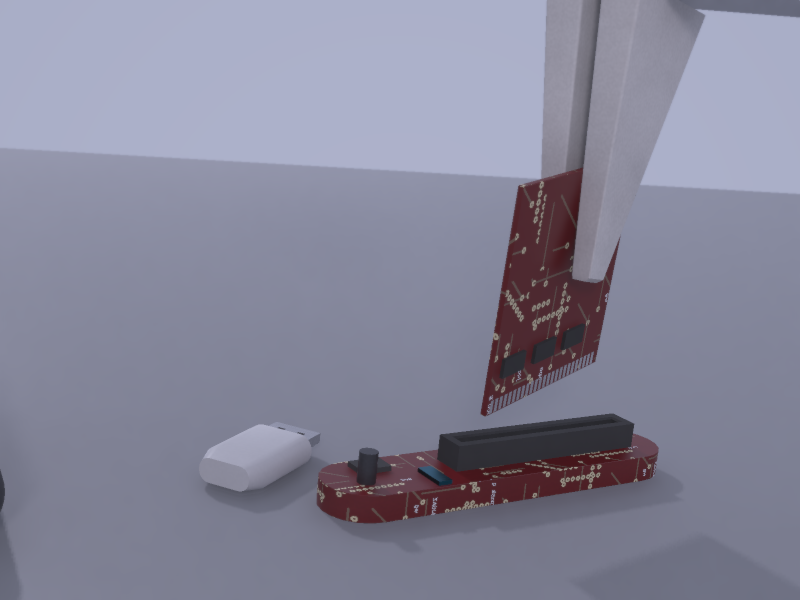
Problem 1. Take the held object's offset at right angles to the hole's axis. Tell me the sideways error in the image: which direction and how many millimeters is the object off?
Left, 1 mm
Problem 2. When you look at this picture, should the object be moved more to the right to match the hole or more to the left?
right
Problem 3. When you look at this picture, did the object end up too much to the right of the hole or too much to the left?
left
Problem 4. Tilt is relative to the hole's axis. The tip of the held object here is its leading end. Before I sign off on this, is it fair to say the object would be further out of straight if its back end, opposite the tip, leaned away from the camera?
No
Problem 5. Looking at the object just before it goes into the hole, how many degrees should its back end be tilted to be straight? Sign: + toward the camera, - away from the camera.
-8°
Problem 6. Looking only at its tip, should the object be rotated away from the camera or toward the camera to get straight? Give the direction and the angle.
Toward the camera, 8°
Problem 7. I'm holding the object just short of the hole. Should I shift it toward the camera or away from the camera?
I should shift it away from the camera.
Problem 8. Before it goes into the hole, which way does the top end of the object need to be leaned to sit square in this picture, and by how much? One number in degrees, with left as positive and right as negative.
3°
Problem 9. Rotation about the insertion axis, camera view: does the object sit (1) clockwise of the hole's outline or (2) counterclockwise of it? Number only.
2
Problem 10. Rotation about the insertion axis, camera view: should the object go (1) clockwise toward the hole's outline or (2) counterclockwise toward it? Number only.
1
